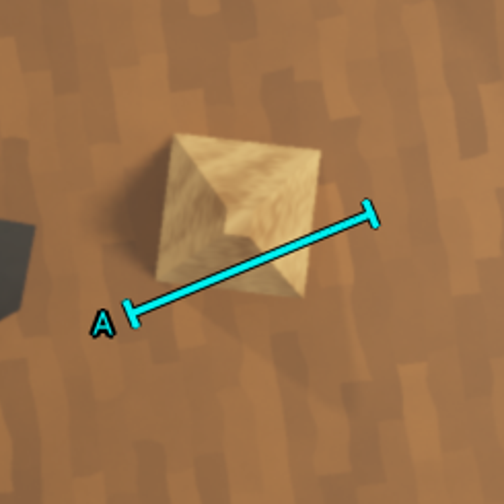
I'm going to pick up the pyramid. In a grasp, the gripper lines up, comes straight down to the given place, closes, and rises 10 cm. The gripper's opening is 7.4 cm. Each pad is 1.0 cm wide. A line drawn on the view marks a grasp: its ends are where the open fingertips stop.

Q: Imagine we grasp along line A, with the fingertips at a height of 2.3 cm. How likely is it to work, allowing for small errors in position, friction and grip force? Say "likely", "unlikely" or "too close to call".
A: unlikely
